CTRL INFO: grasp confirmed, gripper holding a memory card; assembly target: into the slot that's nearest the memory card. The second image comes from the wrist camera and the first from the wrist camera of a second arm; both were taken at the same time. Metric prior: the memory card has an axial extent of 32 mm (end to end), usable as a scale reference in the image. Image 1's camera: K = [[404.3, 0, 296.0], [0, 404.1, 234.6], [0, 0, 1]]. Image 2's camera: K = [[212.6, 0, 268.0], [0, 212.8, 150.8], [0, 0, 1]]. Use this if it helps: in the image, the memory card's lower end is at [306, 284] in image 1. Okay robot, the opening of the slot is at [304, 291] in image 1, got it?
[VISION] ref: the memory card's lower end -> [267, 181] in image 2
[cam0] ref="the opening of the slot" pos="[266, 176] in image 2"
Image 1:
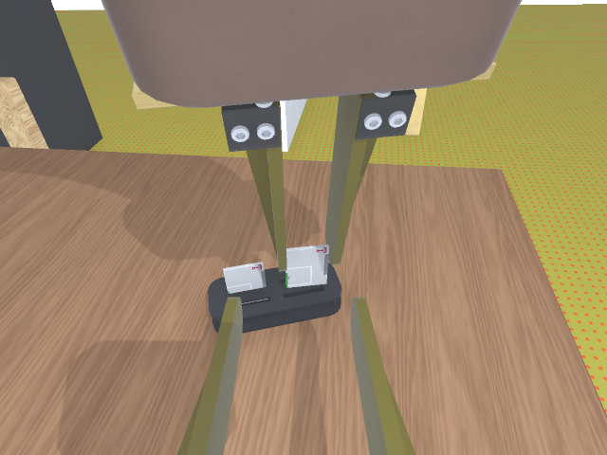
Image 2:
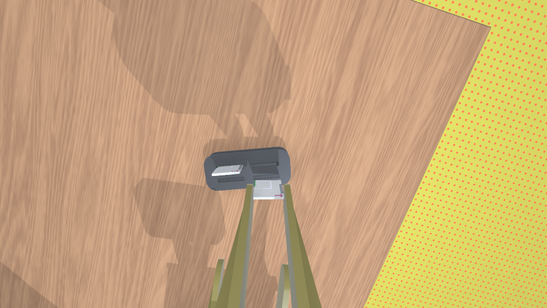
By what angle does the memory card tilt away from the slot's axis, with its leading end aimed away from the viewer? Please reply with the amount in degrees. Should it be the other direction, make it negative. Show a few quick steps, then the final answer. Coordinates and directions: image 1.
If it were straight, the memory card would be seen about 43° from end-on
It's seen about 39° from end-on
Its back end leans 43 - 39 = 4° toward the viewer, so its leading end points away from the viewer
Answer: +4
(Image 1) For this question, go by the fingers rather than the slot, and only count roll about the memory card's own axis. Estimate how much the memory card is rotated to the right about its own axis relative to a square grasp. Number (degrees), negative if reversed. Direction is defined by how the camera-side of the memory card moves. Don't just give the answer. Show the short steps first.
Across its leading end, its midline runs from [286, 286] to [326, 282]
Square in the fingers, that would run from [286, 286] to [326, 282]
So it's rolled about 0°
Answer: 0
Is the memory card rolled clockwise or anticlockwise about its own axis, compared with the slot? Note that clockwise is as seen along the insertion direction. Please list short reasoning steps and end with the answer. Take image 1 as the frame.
Across its leading end, its midline runs from [286, 286] to [326, 282]
Matched to the slot, that would run from [286, 288] to [325, 281]
So it's rolled about 5° clockwise
Answer: Clockwise
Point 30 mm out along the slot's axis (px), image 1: [302, 255]
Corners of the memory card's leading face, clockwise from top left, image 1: [286, 285], [325, 281], [326, 284], [286, 288]
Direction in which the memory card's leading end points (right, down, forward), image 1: [0.01, 0.71, 0.70]
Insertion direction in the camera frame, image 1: [0.04, 0.77, 0.64]
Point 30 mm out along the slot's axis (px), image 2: [266, 188]
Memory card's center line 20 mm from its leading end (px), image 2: [268, 191]
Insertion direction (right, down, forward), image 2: [0.00, -0.20, 0.98]
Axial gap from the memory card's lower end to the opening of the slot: 7.9 mm
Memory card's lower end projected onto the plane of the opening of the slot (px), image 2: [267, 178]
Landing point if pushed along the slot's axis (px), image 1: [306, 293]
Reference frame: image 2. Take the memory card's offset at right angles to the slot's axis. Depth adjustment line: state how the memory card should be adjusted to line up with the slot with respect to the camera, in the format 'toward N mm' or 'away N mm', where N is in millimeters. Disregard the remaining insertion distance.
toward 1.6 mm
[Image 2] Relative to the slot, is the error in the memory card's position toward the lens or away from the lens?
Away from the lens
